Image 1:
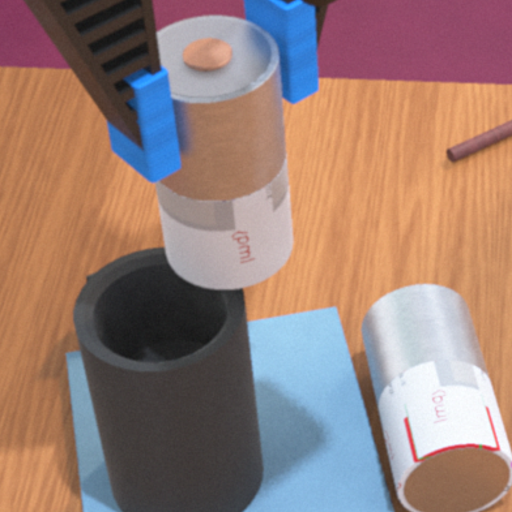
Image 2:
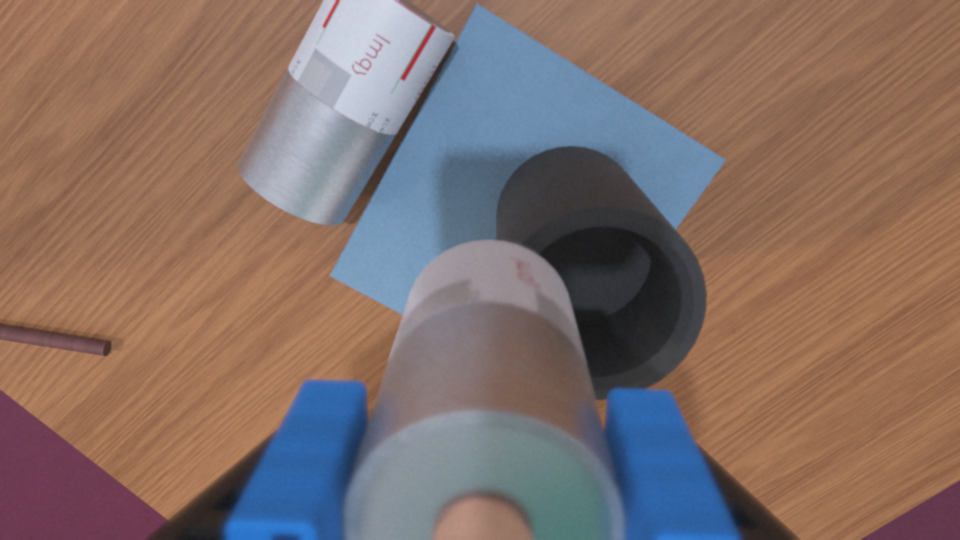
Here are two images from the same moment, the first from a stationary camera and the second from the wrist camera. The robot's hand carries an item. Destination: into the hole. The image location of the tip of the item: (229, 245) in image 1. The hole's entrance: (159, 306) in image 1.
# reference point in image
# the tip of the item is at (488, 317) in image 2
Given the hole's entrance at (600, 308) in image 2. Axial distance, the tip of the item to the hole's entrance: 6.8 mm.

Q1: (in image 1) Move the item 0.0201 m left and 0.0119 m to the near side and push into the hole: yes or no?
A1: Yes. It's already straight, so go ahead.
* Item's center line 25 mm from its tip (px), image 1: (221, 172)
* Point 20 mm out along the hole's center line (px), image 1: (150, 250)
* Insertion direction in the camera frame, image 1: [0.04, 0.71, 0.70]
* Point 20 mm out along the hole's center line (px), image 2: (616, 352)
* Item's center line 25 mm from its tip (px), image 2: (487, 380)
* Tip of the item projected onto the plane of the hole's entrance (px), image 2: (489, 304)
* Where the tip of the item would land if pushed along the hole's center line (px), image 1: (231, 263)
